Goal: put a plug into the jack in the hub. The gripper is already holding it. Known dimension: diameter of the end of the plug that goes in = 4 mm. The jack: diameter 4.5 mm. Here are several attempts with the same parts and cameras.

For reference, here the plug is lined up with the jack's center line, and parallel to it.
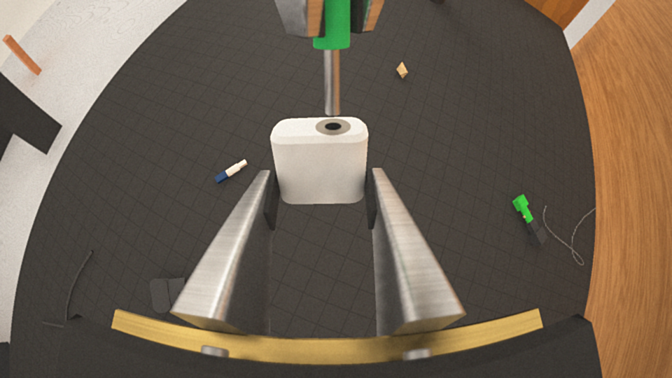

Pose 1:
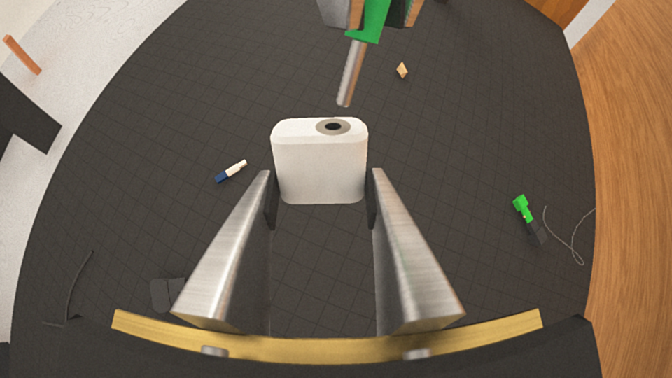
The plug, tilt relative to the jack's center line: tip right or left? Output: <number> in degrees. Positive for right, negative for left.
-15

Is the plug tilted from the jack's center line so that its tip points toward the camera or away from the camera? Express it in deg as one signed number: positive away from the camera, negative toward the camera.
-7

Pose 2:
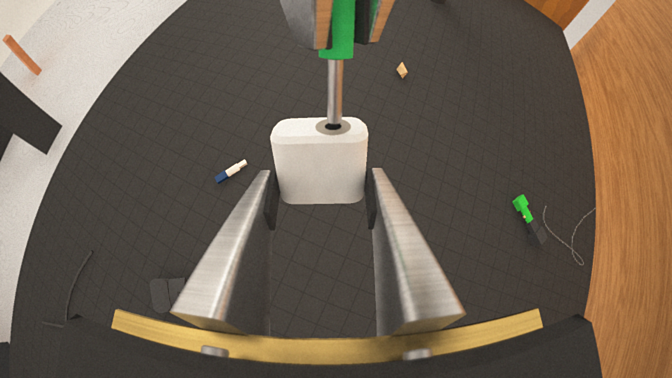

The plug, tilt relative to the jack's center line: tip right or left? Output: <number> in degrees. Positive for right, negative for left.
-2

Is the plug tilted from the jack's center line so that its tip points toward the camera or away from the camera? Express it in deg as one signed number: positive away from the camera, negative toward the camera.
-6

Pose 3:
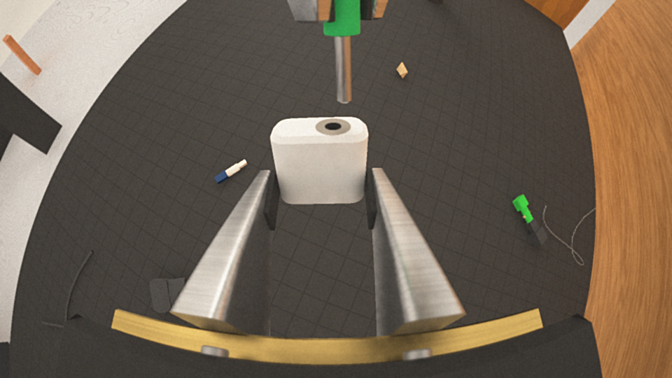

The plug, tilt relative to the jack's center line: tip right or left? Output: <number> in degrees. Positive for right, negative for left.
2

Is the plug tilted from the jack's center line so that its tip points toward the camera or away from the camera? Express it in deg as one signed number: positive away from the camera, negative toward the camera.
1

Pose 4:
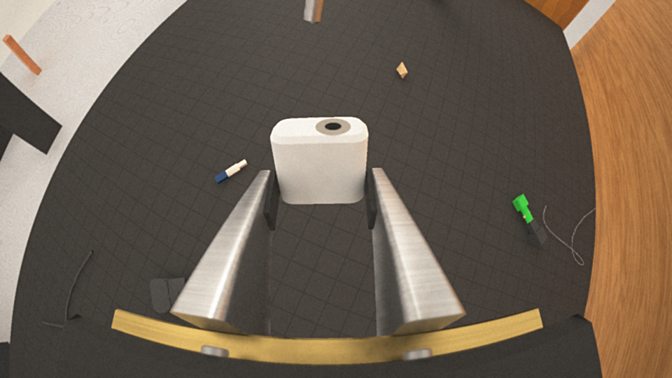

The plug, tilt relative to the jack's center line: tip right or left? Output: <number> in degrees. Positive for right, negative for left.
-10

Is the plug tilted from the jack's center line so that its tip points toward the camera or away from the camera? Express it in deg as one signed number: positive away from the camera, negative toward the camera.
7

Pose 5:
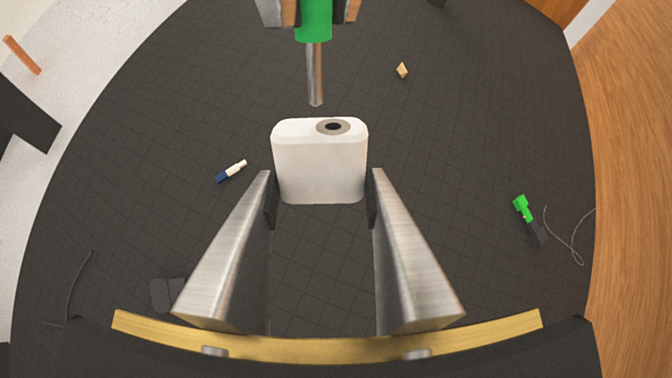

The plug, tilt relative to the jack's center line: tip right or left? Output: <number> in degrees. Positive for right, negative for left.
-1

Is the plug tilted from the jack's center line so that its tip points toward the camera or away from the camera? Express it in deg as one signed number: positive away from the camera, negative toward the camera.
6

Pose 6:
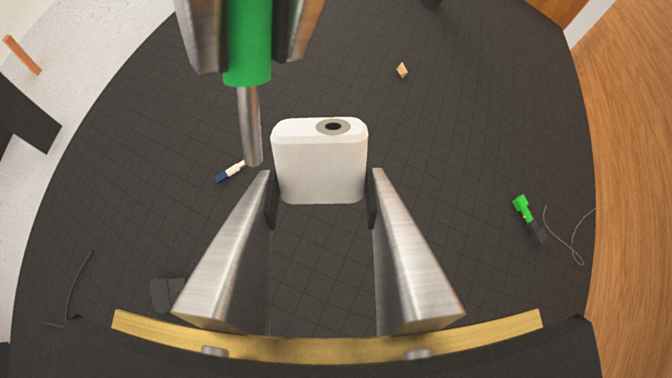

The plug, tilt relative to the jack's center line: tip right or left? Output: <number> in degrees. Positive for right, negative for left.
-6

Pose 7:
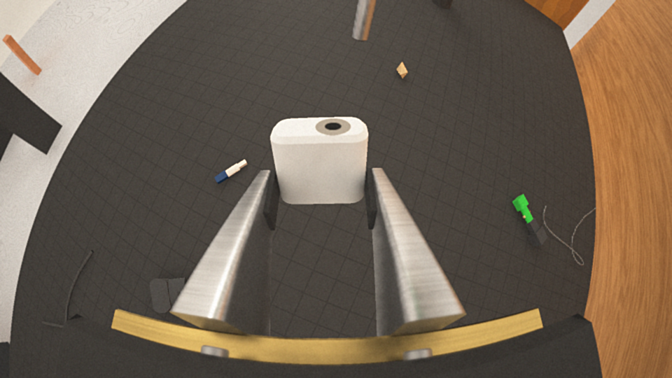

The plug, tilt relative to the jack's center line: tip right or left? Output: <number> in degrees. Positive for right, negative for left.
-8

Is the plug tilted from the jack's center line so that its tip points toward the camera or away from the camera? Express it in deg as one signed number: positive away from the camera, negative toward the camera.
12
